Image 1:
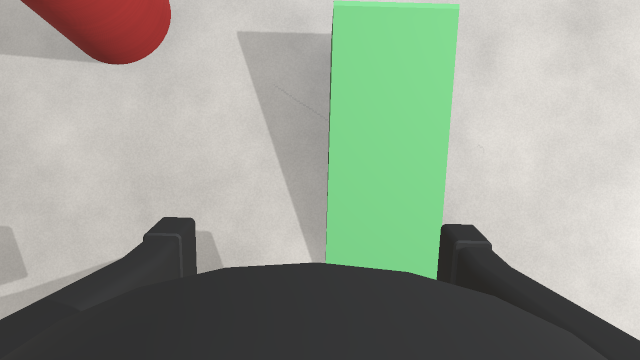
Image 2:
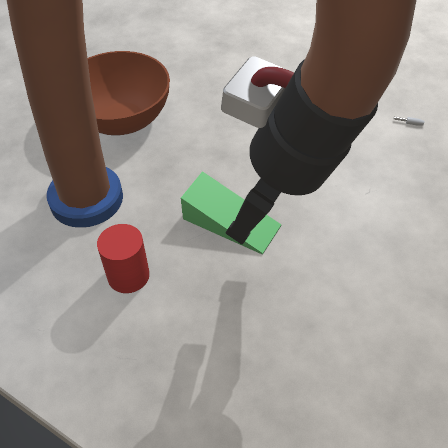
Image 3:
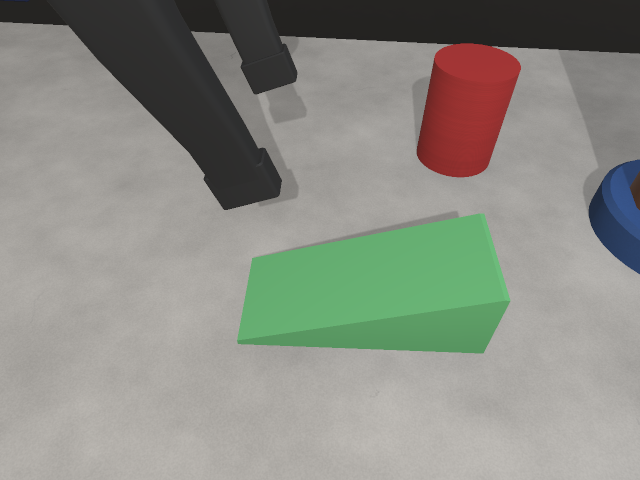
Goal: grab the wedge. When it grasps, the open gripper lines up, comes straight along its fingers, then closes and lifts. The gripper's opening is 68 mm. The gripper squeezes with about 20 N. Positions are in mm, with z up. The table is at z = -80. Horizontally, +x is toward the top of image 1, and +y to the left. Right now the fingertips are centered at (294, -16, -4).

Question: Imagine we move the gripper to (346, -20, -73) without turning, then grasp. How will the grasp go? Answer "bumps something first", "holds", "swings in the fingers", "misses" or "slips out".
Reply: bumps something first

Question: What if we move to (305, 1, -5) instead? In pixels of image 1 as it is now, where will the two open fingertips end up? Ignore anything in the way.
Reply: (138, 215) and (376, 221)
